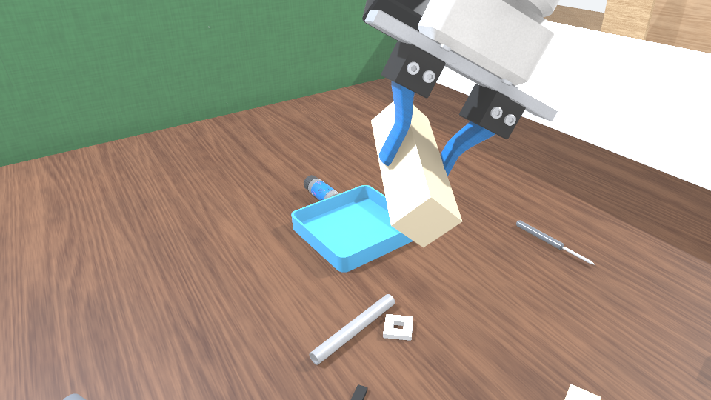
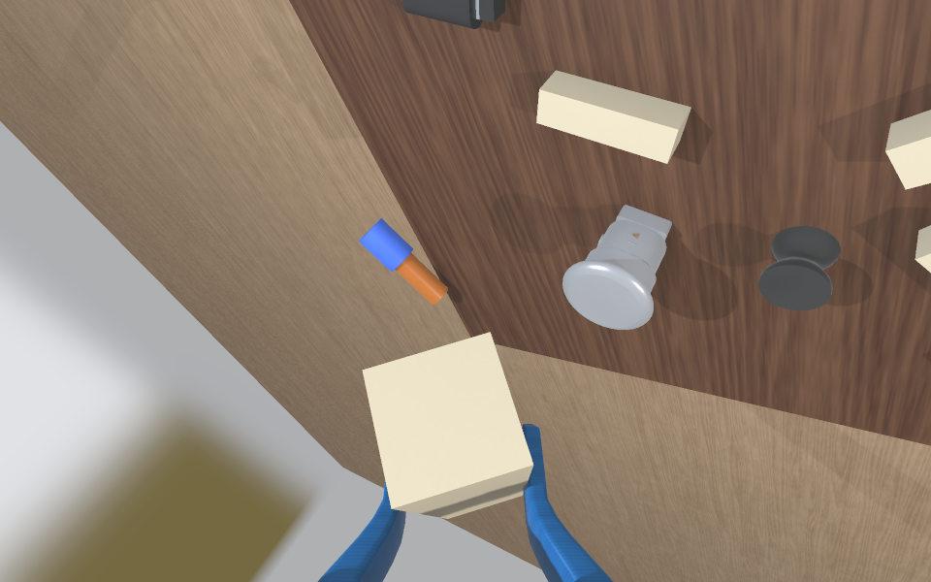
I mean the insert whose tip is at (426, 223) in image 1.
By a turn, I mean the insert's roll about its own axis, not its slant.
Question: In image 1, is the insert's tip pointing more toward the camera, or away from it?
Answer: Toward
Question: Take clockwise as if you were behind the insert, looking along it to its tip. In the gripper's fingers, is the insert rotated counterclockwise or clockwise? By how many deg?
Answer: 16° counterclockwise
